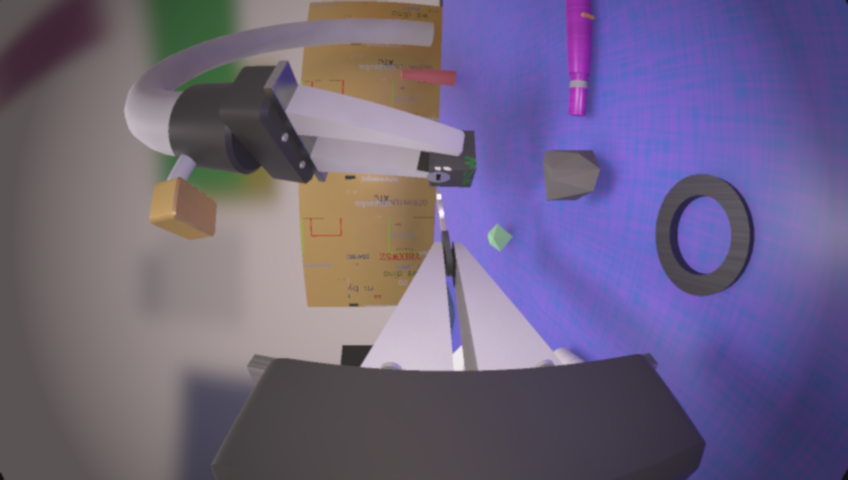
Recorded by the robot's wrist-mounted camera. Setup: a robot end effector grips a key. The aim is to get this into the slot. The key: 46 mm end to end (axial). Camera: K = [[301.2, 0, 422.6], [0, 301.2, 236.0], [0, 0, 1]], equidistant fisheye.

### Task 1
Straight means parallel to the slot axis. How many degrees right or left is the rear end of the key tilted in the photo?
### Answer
8° right.
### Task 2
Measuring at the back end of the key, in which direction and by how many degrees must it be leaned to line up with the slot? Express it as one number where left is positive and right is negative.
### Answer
+8°
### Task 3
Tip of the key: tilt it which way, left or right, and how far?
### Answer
8° to the right
